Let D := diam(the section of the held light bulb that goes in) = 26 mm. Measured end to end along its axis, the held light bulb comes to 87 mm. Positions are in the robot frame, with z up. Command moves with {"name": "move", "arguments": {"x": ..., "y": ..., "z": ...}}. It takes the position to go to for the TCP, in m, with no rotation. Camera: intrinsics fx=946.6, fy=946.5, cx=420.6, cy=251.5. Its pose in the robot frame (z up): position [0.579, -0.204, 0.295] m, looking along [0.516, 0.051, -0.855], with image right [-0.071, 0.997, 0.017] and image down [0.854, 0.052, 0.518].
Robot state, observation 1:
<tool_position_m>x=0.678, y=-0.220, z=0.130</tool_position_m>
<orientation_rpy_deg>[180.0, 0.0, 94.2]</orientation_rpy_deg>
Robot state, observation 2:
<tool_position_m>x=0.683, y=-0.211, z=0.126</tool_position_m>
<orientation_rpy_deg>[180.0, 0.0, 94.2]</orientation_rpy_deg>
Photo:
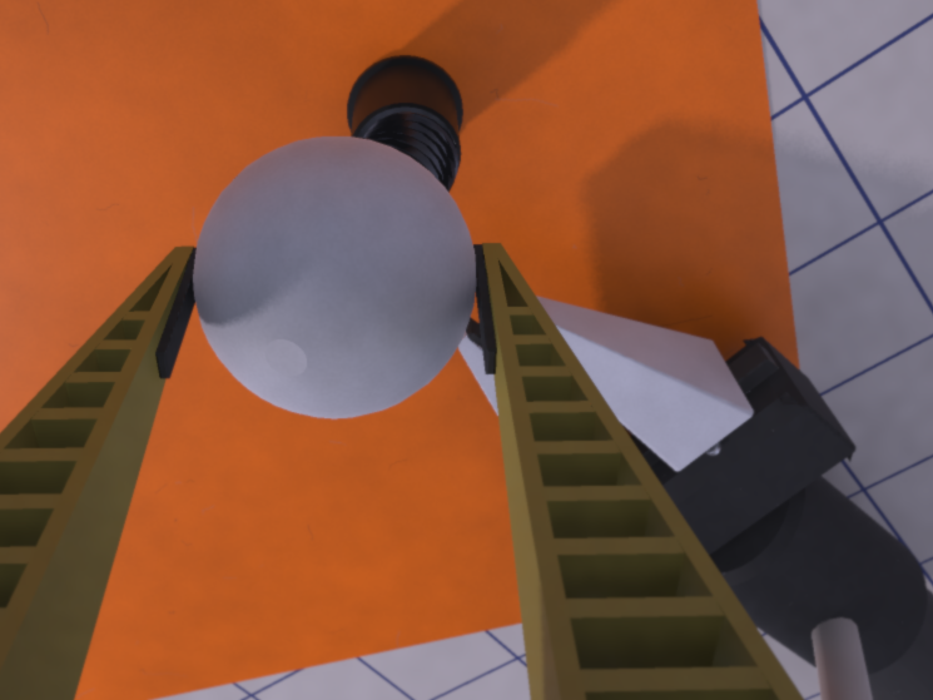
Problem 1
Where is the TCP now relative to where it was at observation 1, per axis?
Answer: x=0.005, y=0.009, z=-0.004
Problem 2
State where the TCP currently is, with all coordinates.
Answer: x=0.683, y=-0.211, z=0.126
